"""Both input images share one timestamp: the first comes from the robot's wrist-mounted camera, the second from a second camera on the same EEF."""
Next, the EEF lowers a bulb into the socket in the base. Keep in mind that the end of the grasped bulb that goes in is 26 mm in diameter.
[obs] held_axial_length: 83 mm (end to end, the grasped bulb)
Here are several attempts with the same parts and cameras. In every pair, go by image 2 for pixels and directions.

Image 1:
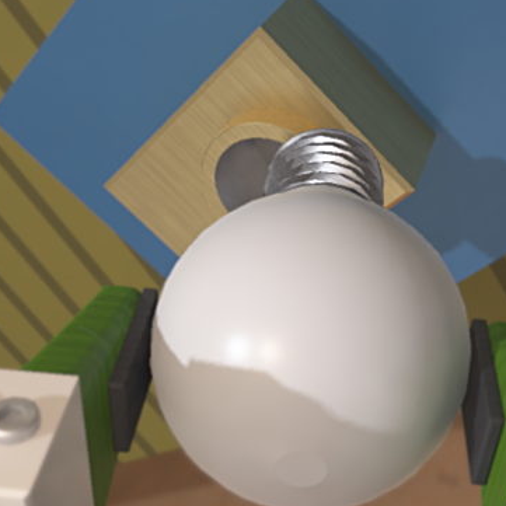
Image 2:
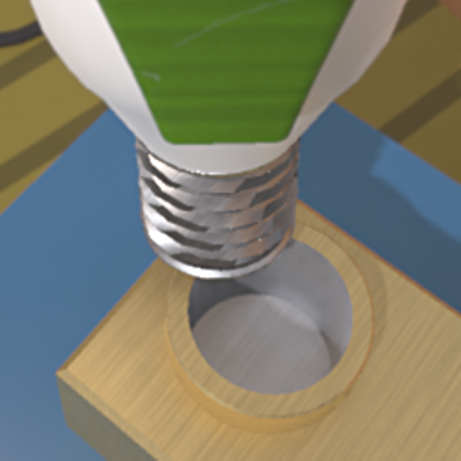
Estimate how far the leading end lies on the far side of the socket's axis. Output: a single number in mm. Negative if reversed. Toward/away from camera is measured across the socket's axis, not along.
+12.4
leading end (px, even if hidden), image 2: [218, 221]

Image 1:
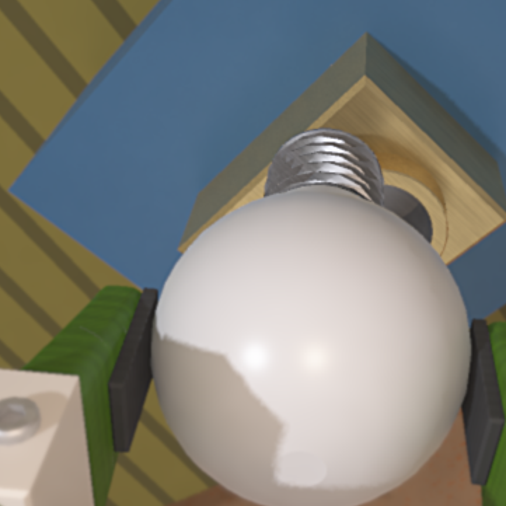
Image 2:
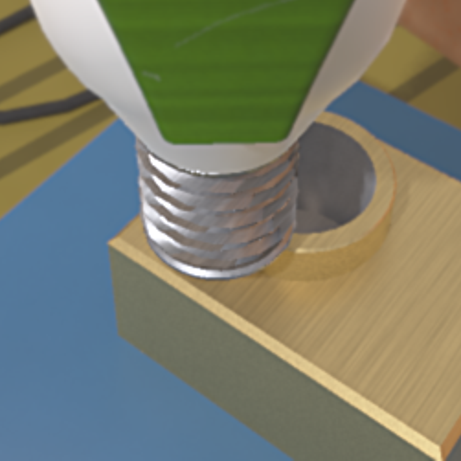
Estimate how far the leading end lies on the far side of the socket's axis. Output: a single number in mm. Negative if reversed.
-14.2
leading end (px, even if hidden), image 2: [218, 221]
